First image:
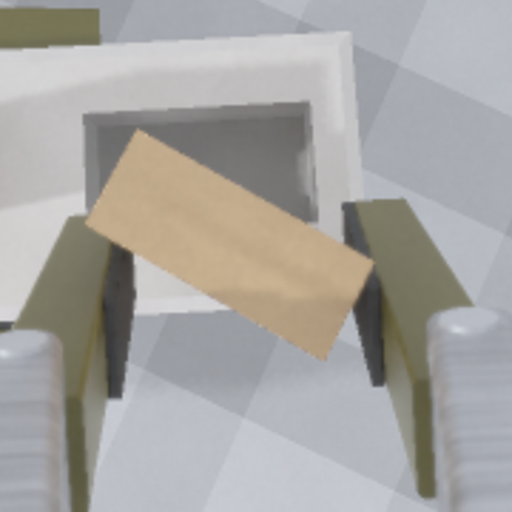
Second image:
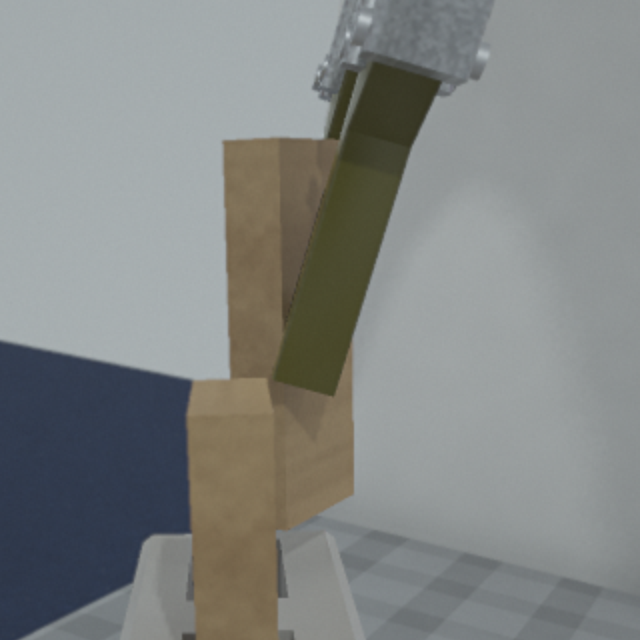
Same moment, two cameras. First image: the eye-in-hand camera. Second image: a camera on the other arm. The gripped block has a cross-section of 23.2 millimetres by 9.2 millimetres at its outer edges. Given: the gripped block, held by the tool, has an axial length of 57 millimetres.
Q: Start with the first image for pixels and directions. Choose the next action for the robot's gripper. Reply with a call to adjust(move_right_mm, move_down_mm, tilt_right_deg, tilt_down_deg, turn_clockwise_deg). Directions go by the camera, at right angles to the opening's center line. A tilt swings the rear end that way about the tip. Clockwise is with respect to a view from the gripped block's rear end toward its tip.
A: adjust(-4.0, -9.7, 0, 0, -32)
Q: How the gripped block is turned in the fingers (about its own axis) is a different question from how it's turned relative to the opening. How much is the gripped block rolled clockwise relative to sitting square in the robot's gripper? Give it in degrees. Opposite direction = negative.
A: 32
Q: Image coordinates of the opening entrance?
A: (199, 167)
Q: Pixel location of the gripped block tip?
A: (231, 247)
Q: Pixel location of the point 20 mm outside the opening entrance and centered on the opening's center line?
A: (195, 158)
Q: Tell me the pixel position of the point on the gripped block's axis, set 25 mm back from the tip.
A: (230, 245)
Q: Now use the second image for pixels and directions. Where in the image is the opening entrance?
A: (236, 567)
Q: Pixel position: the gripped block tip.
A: (296, 508)
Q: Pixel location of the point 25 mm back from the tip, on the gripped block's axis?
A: (293, 353)
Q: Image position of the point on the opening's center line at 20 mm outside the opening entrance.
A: (232, 444)
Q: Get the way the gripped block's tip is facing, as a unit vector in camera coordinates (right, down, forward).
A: [0.03, 0.98, 0.21]
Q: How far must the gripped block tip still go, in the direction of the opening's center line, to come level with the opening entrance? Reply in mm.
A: 8 mm
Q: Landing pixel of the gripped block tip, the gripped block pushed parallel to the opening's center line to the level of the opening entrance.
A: (297, 558)
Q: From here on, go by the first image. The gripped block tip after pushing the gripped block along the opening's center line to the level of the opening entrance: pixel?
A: (232, 247)
